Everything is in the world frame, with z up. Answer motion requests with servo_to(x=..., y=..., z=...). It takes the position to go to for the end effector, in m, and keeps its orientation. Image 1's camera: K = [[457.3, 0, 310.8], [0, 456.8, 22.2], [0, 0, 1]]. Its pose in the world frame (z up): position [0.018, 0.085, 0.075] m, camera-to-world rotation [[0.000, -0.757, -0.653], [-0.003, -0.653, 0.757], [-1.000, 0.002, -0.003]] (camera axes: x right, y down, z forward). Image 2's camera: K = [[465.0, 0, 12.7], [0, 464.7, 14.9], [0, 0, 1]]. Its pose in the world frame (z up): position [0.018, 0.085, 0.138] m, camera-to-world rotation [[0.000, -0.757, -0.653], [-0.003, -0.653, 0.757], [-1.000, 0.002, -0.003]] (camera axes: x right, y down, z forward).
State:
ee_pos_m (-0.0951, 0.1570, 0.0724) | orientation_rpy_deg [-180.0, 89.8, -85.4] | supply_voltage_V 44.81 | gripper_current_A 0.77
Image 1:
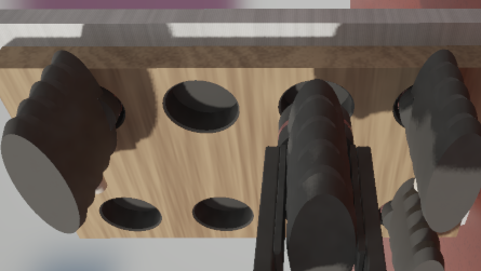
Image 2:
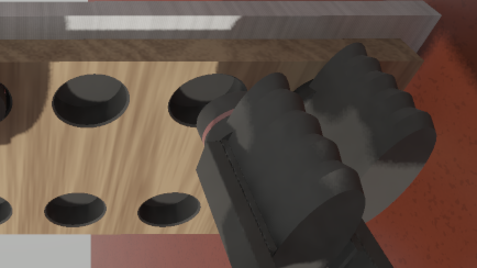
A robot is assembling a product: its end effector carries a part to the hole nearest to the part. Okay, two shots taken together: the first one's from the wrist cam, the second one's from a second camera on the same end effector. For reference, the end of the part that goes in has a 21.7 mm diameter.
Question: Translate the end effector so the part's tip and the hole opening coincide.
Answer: servo_to(x=-0.1073, y=0.1720, z=0.0716)
